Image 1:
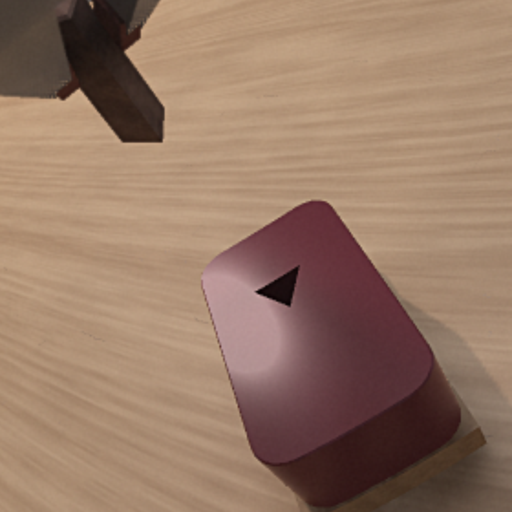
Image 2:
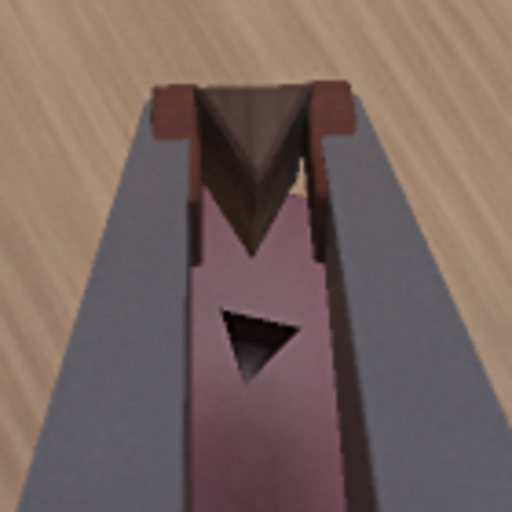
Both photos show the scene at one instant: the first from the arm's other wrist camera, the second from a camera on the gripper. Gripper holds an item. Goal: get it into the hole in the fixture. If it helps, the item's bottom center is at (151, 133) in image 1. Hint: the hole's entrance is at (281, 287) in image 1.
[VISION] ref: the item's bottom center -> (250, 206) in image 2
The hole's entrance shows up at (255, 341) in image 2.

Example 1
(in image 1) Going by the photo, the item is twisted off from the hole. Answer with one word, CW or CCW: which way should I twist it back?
CW

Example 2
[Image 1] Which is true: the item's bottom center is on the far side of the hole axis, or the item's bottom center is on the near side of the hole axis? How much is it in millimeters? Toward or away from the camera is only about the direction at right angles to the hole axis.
1 mm to the far side

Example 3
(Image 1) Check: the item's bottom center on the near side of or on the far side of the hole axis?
far side

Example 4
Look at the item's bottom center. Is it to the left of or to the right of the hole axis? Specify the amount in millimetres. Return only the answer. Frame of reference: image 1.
4 mm left

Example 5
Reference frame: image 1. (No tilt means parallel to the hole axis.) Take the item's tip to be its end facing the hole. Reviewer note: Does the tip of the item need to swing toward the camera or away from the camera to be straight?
The tip needs to swing 7° toward the camera.

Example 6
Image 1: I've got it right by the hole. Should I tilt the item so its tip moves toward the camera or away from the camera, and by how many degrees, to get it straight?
Tip toward the camera, 7°
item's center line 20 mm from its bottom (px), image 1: (107, 73)
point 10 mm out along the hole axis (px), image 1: (266, 266)
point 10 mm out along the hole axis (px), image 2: (258, 326)
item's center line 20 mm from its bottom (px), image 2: (252, 166)
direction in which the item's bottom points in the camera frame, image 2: [0.02, 0.26, 0.97]
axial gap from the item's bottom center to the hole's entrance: 65 mm
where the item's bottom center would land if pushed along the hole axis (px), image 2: (234, 333)
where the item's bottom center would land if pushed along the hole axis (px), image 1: (268, 294)
